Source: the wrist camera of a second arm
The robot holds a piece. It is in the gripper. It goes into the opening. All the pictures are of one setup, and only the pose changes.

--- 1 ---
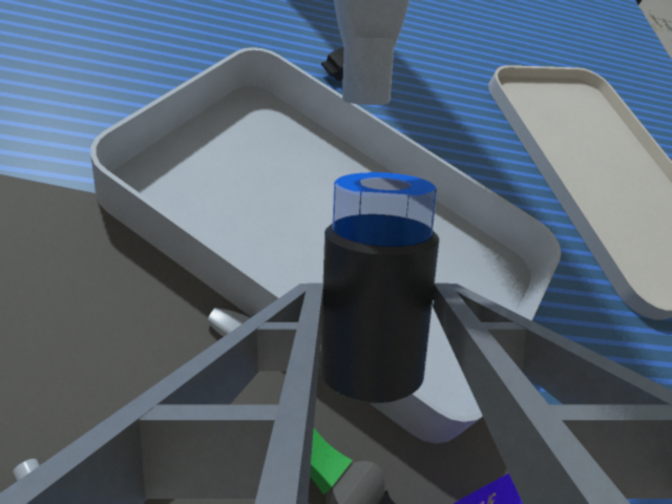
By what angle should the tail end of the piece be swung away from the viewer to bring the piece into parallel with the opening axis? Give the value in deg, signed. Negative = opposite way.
2
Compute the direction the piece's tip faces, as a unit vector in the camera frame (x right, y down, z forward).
[-0.03, 0.92, 0.39]

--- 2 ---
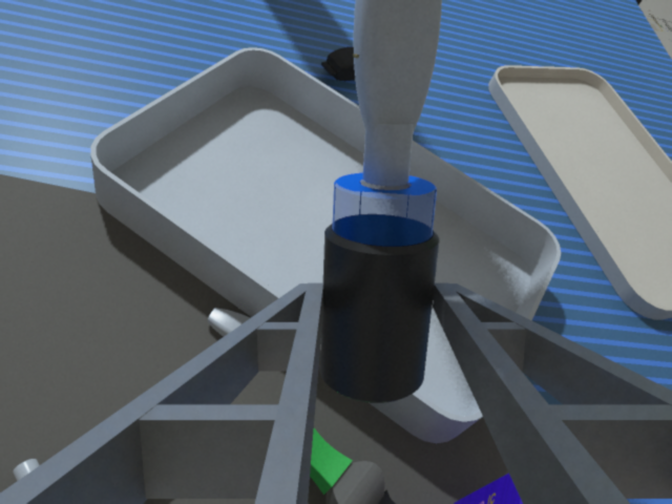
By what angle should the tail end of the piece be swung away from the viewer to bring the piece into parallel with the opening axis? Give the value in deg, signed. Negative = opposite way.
0
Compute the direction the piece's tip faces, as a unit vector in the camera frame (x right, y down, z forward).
[-0.04, 0.93, 0.35]

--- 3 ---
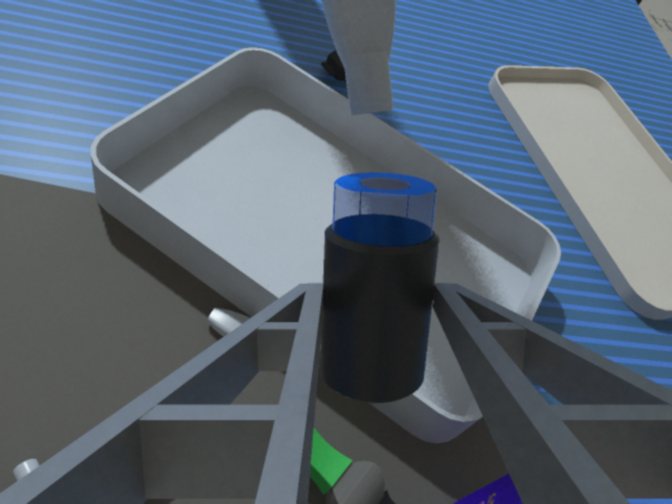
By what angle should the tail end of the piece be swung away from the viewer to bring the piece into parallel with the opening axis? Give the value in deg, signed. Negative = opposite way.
-6
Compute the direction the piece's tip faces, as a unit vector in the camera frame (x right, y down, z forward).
[0.13, 0.96, 0.25]

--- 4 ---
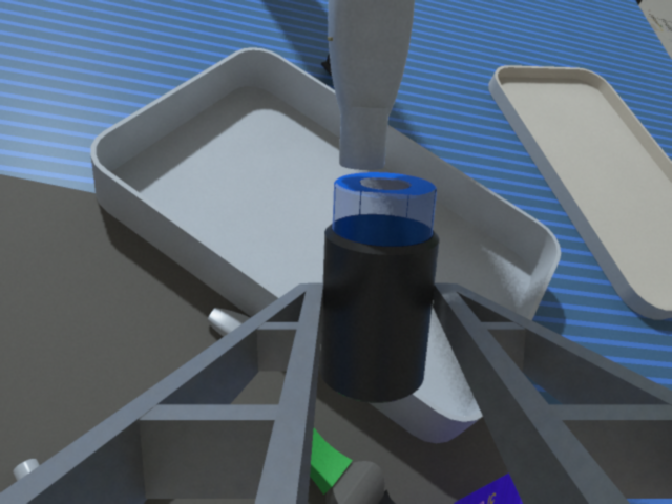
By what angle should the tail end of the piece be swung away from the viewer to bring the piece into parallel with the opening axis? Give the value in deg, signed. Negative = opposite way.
-1
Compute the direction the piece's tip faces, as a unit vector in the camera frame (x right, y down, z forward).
[-0.05, 0.94, 0.34]

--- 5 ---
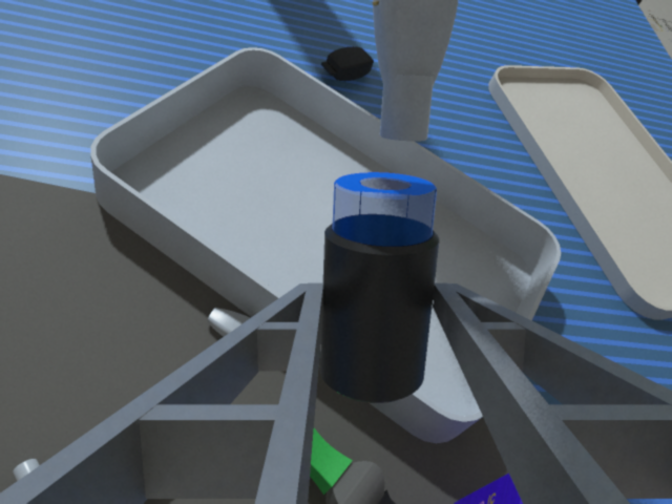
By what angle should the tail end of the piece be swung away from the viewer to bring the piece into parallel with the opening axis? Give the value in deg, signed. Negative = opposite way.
-2
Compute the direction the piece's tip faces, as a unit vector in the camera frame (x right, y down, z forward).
[-0.05, 0.95, 0.32]

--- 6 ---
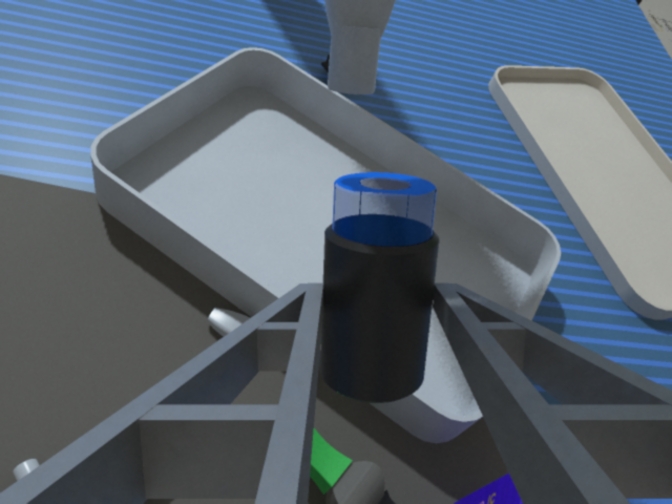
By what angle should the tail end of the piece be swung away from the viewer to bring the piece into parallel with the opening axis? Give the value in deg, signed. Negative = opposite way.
2
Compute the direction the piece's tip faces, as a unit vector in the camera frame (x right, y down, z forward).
[-0.09, 0.91, 0.40]

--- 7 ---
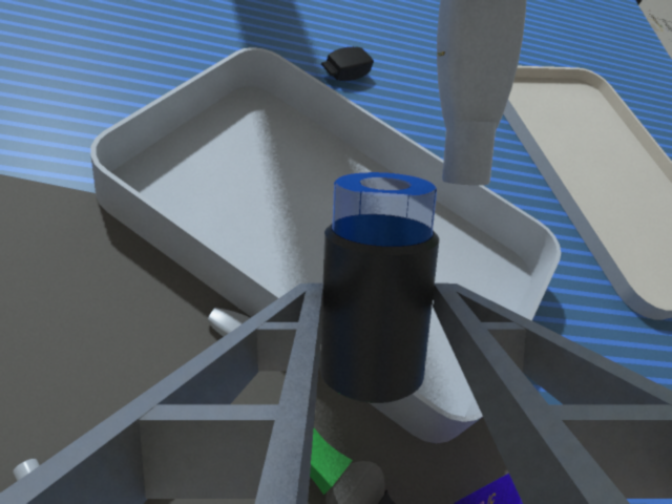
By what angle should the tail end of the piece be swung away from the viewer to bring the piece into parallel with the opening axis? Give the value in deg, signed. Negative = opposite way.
-7
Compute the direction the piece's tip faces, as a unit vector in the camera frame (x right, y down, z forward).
[-0.04, 0.97, 0.24]

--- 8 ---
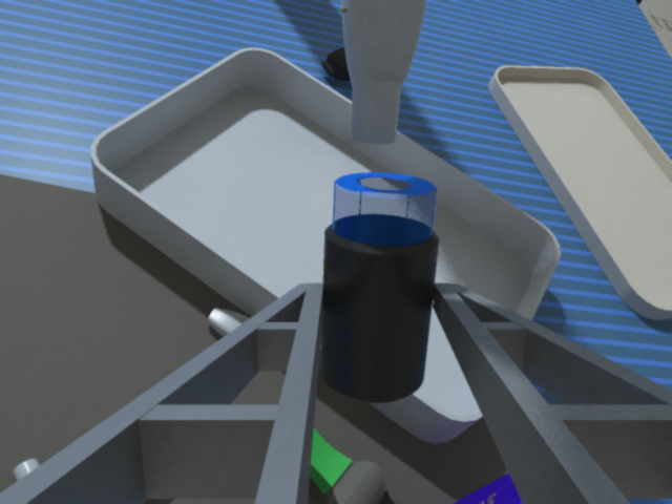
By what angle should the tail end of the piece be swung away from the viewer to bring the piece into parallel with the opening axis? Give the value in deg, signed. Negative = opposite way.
0
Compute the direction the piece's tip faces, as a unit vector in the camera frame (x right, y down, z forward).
[-0.06, 0.93, 0.35]
